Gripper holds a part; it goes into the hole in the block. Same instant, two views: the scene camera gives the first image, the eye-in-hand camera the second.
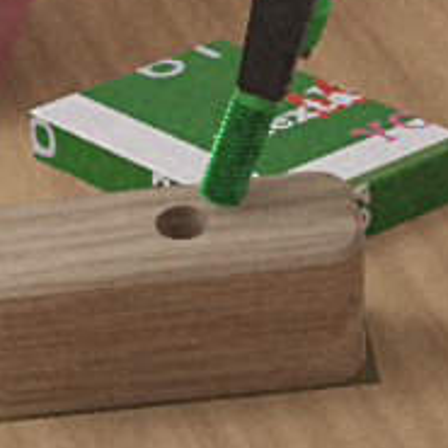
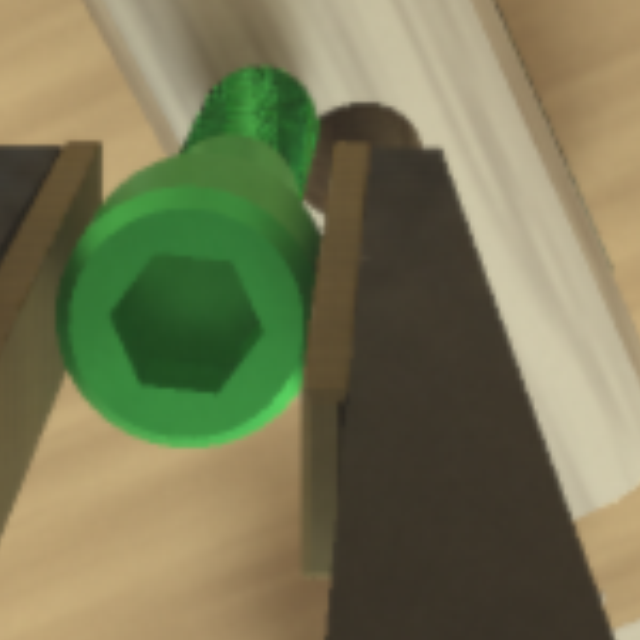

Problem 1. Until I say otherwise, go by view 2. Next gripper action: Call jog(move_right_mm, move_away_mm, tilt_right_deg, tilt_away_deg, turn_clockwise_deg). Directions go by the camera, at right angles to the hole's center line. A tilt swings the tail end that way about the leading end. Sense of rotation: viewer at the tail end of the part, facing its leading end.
jog(5.5, 6.2, 7, 20, 0)
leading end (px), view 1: [219, 194]
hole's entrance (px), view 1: [182, 222]
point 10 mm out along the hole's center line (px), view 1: [179, 176]
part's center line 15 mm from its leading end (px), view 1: [247, 122]
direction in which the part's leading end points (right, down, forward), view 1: [-0.22, 0.78, 0.59]
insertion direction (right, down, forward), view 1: [0.14, 0.74, 0.65]
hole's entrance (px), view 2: [357, 161]
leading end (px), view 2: [260, 121]
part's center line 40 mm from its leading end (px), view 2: [188, 317]
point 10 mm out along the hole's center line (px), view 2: [384, 242]
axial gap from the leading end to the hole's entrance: 1.5 mm
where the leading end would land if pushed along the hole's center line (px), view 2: [257, 110]
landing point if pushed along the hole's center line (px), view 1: [219, 201]
